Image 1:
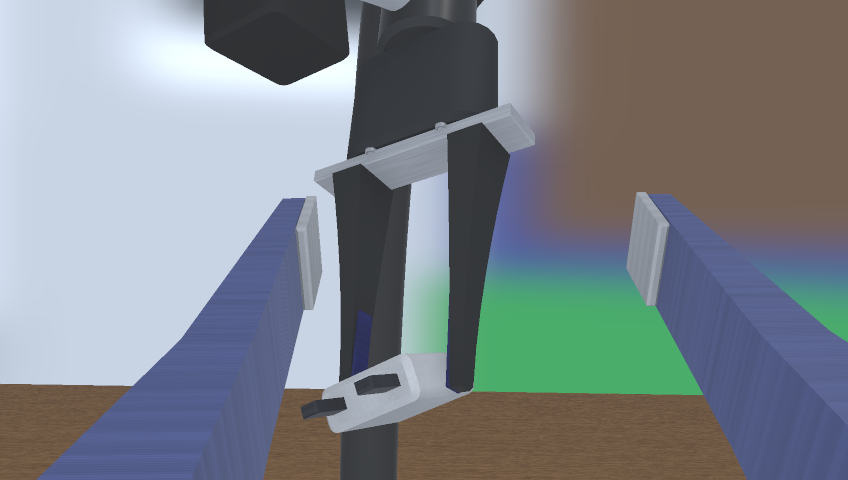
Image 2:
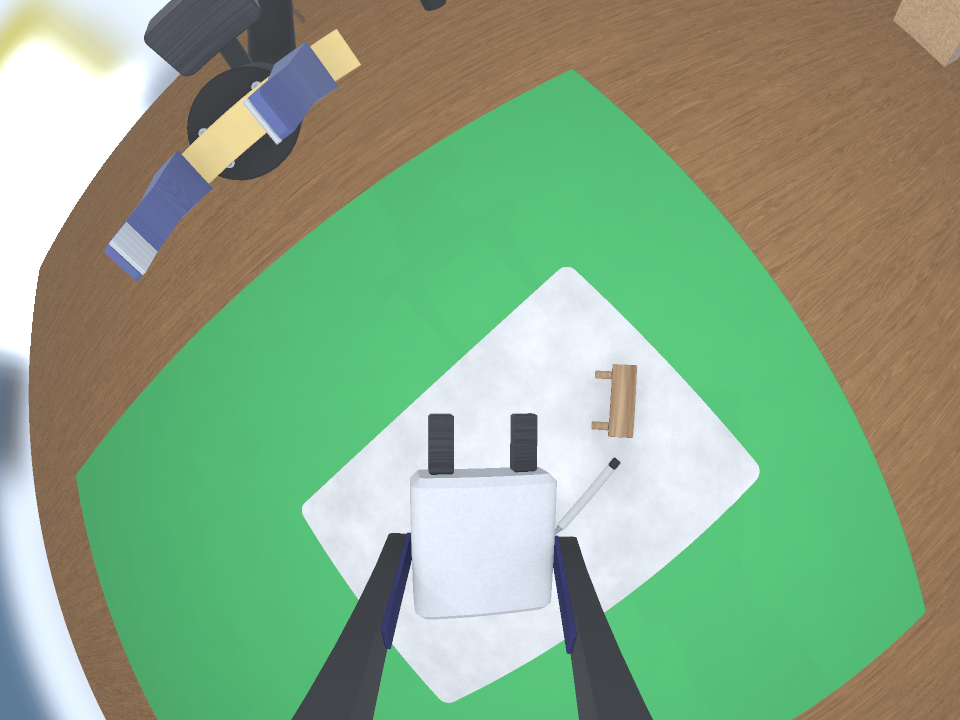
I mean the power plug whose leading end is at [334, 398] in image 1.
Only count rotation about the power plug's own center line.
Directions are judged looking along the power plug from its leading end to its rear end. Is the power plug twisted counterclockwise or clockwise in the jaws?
Counterclockwise
